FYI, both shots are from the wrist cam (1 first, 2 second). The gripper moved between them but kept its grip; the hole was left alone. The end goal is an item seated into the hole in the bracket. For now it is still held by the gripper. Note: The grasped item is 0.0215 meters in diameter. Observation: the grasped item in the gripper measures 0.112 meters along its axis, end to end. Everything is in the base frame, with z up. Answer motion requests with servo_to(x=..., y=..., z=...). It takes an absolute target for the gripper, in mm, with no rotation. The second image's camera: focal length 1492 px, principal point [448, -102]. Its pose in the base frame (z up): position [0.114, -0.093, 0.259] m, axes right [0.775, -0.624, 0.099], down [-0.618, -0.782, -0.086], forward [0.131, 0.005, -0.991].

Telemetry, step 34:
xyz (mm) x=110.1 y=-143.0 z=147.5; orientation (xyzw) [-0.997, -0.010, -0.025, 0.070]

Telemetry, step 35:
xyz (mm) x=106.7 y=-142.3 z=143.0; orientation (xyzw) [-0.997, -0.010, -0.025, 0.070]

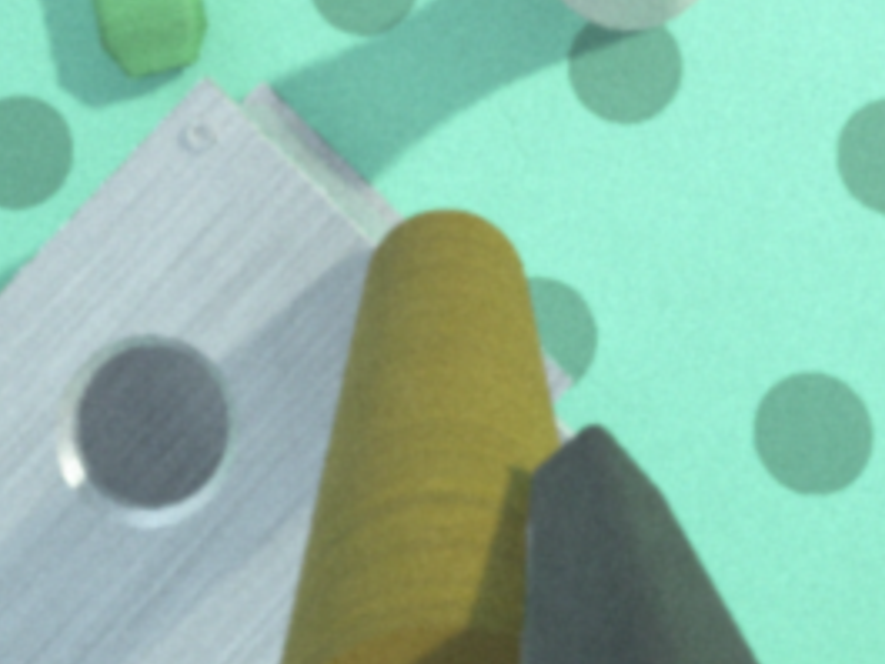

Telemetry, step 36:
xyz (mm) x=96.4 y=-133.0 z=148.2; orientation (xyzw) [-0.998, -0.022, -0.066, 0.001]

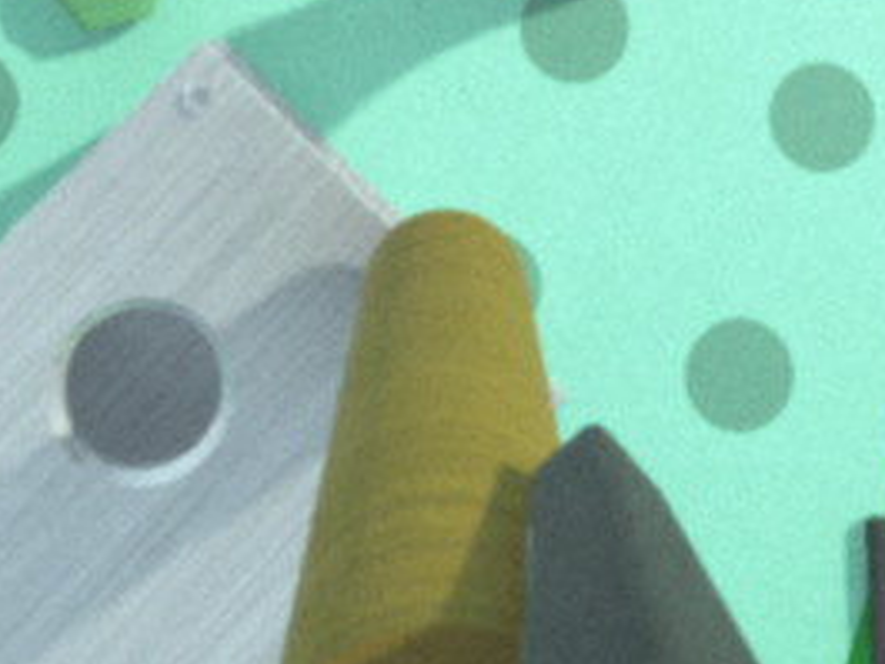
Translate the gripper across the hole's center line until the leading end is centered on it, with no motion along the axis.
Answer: servo_to(x=56.0, y=-119.2, z=148.2)
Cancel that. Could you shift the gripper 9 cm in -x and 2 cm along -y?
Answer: servo_to(x=6.4, y=-153.0, z=148.2)
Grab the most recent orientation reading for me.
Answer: [-0.998, -0.022, -0.066, 0.001]
